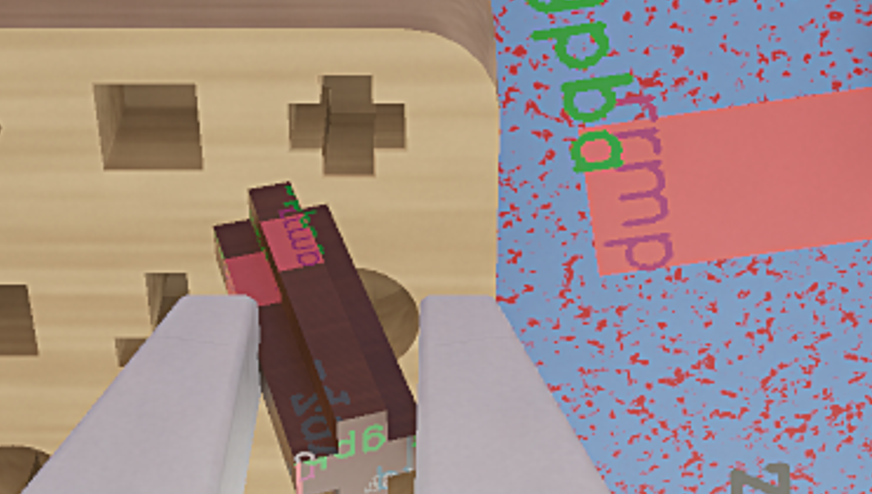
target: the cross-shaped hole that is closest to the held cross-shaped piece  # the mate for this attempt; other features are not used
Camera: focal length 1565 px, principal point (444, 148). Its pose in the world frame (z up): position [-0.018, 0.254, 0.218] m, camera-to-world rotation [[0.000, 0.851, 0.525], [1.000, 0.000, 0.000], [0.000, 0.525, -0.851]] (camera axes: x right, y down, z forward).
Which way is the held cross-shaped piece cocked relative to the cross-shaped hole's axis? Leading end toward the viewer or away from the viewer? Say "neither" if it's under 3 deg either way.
neither
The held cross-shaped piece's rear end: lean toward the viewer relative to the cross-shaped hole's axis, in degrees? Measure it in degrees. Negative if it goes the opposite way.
-2
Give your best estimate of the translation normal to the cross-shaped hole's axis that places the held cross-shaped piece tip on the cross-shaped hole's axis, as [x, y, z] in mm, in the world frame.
[2.6, 7.1, 0.0]
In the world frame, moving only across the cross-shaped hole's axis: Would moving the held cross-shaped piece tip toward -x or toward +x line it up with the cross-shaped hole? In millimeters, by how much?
+x, 3 mm
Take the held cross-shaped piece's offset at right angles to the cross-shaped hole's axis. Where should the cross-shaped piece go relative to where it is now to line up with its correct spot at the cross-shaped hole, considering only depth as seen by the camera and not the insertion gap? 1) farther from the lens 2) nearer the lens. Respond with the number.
1
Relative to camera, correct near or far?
Far
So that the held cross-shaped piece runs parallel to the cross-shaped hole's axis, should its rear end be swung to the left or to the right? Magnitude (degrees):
Left, 19 deg
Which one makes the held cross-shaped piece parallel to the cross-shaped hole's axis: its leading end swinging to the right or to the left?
Right
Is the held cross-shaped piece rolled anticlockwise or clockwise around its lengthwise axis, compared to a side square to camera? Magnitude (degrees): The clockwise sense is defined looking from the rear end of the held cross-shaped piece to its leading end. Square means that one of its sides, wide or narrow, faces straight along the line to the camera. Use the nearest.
Clockwise, 14 deg
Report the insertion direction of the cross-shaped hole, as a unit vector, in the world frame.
[0.00, 0.00, -1.00]
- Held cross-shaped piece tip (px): (271, 231)
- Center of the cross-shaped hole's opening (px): (346, 127)
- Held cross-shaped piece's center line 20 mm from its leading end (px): (316, 345)
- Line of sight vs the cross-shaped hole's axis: 31 deg
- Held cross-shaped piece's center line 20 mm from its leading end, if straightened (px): (253, 340)
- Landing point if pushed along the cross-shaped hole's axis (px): (291, 110)
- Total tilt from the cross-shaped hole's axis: 19 deg
